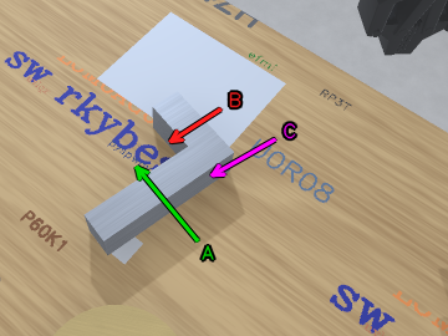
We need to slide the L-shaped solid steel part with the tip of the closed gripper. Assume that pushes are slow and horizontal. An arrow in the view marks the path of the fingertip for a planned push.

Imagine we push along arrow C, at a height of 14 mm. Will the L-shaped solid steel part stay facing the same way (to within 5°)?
No
